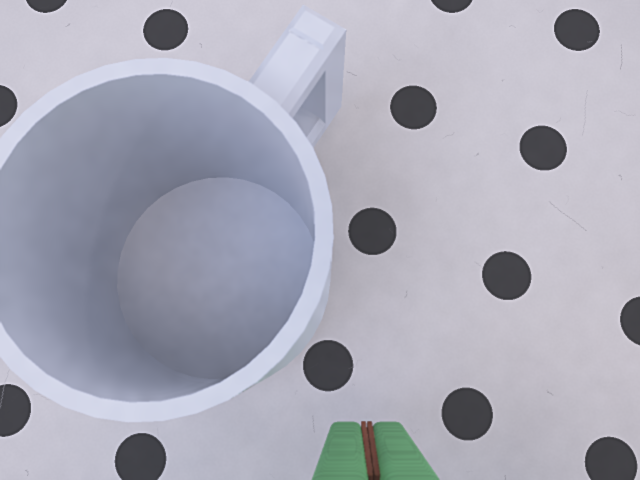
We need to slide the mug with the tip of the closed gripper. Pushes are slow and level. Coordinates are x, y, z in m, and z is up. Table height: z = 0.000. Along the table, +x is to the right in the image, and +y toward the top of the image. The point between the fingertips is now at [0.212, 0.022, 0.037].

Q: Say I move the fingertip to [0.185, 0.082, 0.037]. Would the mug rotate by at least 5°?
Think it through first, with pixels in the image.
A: The push goes from [366, 441] to [261, 206].
In the image, it goes mostly up.
The center of mass is at [211, 243].
The push's line passes right of the center of mass.
Pushing up, right of the center of mass, turns it counterclockwise.
Answer: Yes
